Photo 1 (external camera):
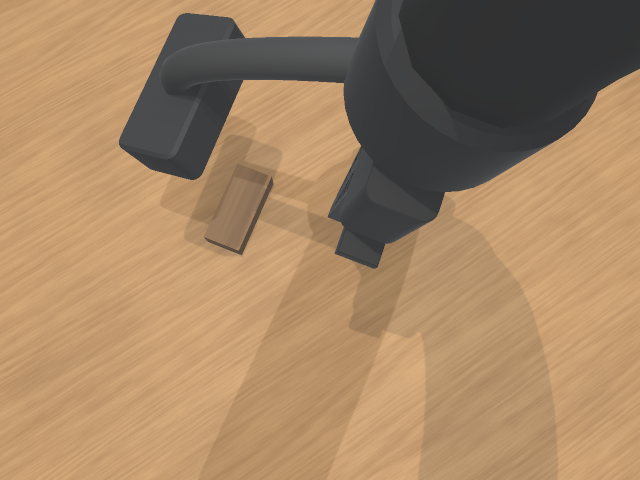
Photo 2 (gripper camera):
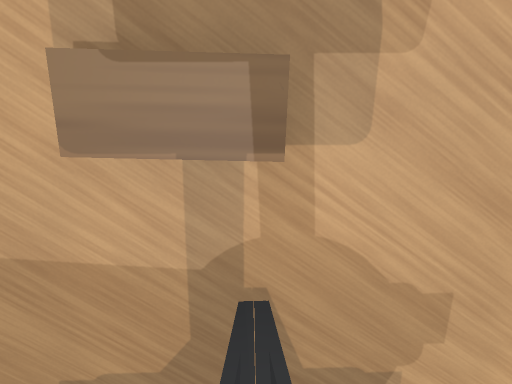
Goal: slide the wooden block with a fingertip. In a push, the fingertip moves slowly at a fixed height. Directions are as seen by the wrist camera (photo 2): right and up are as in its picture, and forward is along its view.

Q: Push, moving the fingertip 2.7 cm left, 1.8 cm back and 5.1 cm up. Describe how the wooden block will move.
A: It slides, and turns clockwise by about 20° (seen from above).
